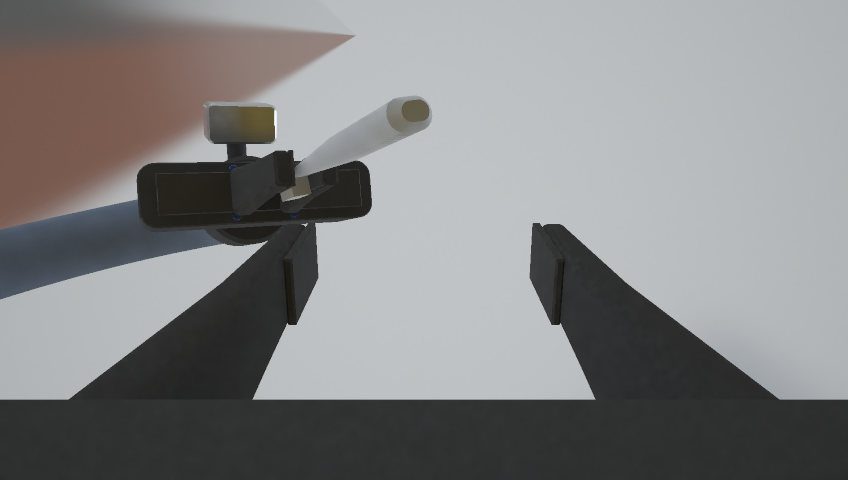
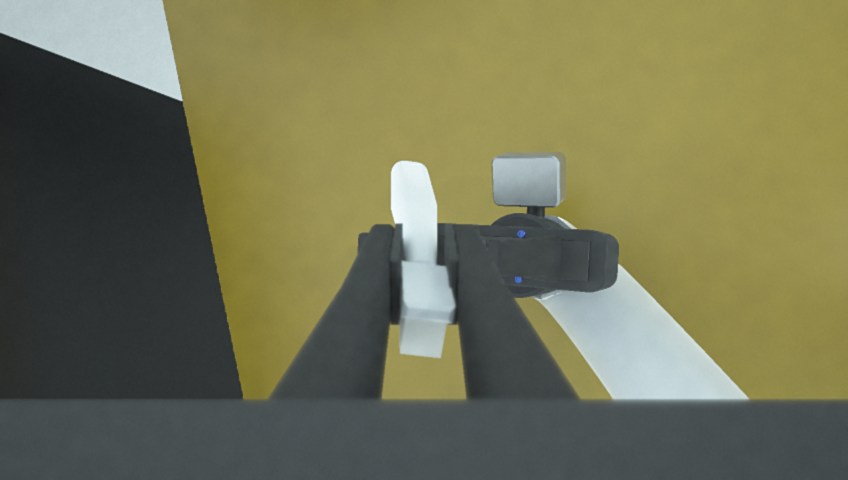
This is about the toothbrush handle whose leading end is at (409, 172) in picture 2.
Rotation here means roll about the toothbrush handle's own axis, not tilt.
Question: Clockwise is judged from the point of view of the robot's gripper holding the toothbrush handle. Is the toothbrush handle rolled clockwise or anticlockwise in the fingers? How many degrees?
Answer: 8.6° clockwise
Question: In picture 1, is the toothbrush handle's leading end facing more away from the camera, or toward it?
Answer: Toward
